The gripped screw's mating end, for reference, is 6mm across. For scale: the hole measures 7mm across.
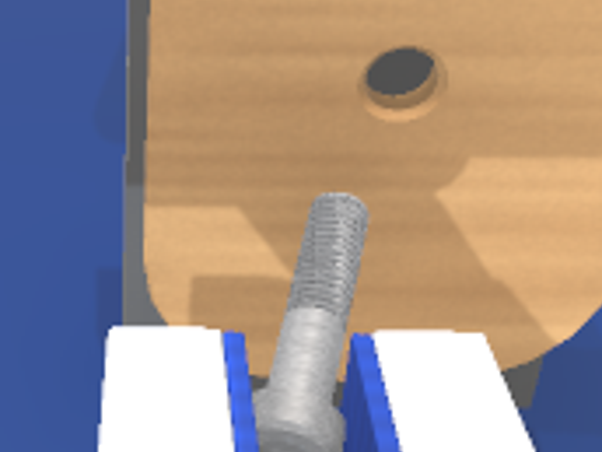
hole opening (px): [403, 84]
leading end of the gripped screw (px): [340, 210]

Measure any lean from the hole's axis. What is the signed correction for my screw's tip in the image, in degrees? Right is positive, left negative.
-18.1°

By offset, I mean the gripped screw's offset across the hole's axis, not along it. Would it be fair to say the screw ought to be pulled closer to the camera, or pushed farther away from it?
pulled
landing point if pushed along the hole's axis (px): [338, 204]
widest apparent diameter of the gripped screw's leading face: 58 px
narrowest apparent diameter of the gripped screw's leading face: 39 px

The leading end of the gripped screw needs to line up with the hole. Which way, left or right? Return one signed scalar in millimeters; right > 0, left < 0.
8.8

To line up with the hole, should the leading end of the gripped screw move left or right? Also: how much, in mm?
8.8 mm right
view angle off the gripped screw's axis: 48.1°
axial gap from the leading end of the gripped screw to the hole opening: 1.0 mm
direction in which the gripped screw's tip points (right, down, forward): [0.28, -0.68, 0.67]

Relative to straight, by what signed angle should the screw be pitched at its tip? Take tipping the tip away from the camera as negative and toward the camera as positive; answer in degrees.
-5.2°
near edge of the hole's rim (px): [396, 54]
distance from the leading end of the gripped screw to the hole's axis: 15.2 mm
